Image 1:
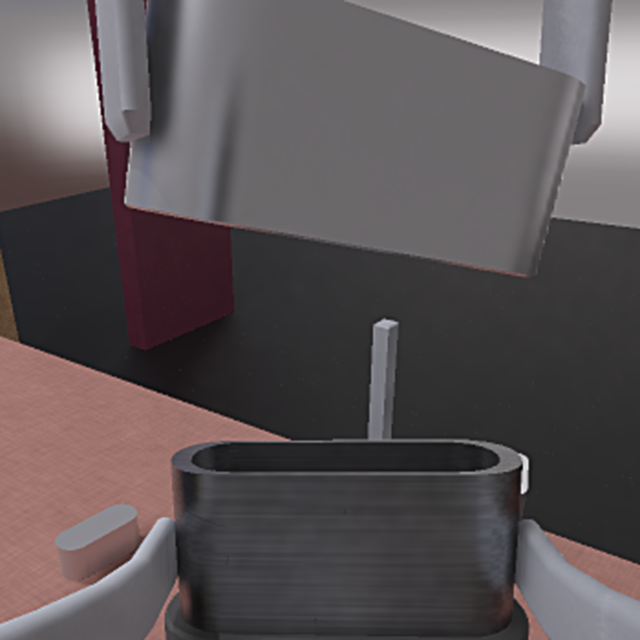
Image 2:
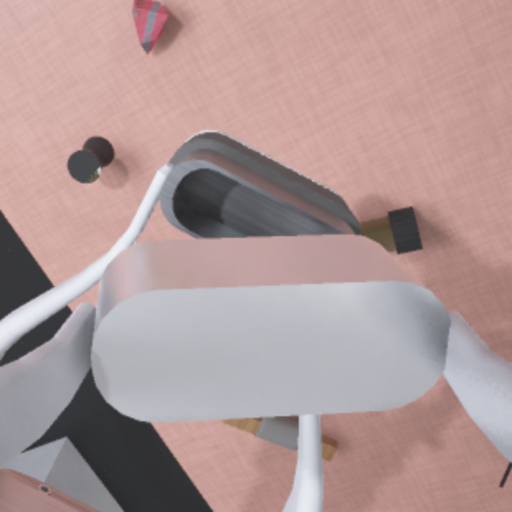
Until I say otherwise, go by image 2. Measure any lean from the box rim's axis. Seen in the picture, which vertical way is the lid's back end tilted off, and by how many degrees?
Down, 5°
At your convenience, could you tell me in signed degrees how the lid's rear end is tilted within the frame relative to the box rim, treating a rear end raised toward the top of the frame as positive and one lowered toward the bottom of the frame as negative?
-5°
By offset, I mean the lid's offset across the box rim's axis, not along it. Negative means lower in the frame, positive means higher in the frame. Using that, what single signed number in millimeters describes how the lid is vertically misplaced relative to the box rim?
-5 mm
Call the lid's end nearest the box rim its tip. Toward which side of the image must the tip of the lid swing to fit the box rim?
Right
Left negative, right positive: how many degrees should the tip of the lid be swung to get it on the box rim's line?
10°
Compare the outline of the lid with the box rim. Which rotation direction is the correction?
Clockwise
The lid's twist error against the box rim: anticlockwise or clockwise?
The twist error is anticlockwise.
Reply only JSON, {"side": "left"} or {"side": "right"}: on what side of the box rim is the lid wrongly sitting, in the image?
{"side": "left"}
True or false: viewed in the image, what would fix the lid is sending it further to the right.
True
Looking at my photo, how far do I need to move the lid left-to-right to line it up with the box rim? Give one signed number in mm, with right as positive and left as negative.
+3 mm
